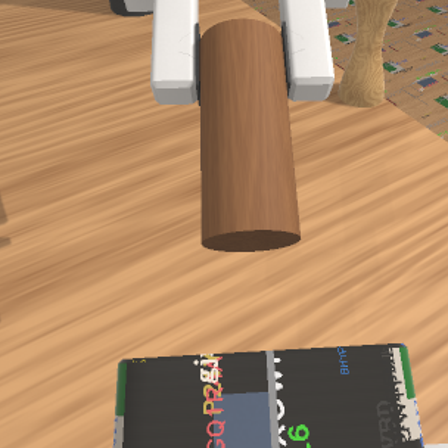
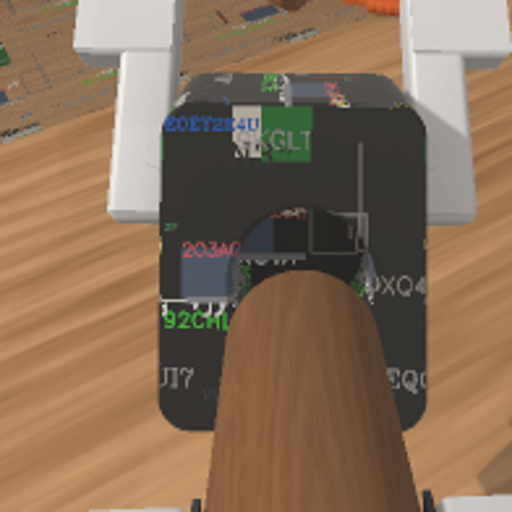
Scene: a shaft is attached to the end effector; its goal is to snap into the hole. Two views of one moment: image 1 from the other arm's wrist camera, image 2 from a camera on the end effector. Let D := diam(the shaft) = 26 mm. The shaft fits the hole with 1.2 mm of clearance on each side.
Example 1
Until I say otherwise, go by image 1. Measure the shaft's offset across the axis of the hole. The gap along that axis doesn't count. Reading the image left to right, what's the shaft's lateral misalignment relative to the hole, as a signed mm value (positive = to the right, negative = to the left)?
+1 mm
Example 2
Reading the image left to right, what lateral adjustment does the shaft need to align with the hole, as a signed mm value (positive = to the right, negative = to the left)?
-1 mm
